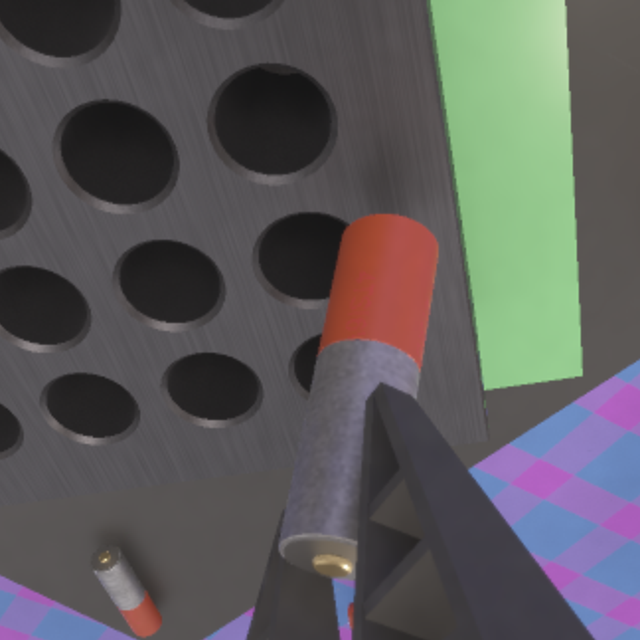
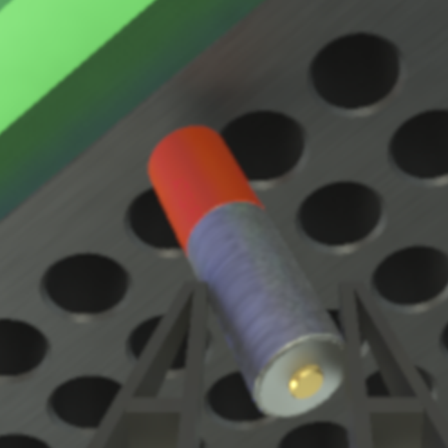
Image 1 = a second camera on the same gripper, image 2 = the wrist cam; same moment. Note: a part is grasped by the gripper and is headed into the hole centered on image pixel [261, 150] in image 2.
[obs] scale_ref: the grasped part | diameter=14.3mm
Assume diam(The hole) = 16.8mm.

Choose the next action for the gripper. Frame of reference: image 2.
Tilt the part's tail end 18° to the left, pivoting on its tip. Shift the part 14.0 mm to the right and 6.4 mm further from the camera. Then guide it straight in.
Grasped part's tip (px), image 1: [390, 245]
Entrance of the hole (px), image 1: [310, 262]
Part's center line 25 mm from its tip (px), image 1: [364, 390]
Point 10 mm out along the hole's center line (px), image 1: [308, 301]
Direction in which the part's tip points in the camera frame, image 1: [0.19, -0.89, 0.42]
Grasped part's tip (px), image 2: [186, 159]
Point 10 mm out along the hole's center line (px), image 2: [266, 185]
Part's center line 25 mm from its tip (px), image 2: [236, 252]
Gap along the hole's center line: 8.7 mm
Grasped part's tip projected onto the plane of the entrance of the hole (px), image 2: [186, 129]
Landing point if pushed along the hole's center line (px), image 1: [389, 211]
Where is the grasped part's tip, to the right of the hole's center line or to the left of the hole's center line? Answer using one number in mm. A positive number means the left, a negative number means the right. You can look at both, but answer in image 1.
-12.2
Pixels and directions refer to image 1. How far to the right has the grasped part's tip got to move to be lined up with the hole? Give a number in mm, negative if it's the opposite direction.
-12.2
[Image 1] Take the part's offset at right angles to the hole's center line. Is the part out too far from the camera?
No
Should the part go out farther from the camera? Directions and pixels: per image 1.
Yes
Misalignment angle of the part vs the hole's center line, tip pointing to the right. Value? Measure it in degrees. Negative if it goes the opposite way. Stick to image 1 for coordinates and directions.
9
